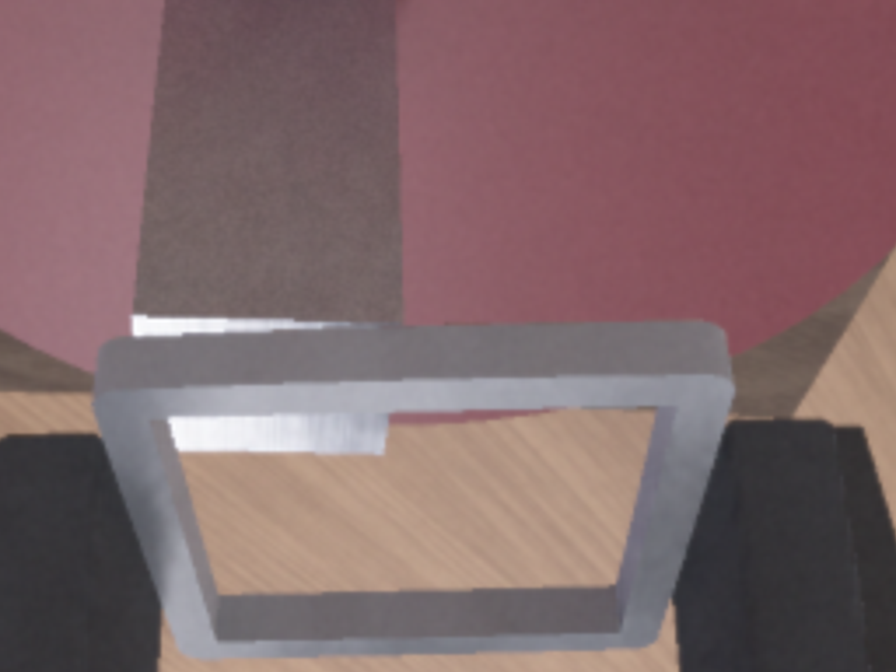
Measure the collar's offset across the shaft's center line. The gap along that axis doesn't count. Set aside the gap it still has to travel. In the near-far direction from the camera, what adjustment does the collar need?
Move it farther from the camera.
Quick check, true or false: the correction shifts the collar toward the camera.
False
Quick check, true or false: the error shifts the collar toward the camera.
True
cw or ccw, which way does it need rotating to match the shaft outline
cw
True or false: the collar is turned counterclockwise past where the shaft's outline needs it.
True
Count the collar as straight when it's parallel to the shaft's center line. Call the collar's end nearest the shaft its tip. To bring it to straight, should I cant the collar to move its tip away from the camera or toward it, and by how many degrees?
Tip toward the camera, 3°
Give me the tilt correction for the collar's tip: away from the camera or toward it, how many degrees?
Toward the camera, 3°
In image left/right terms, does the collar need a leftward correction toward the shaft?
Yes
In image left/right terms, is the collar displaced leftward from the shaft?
No
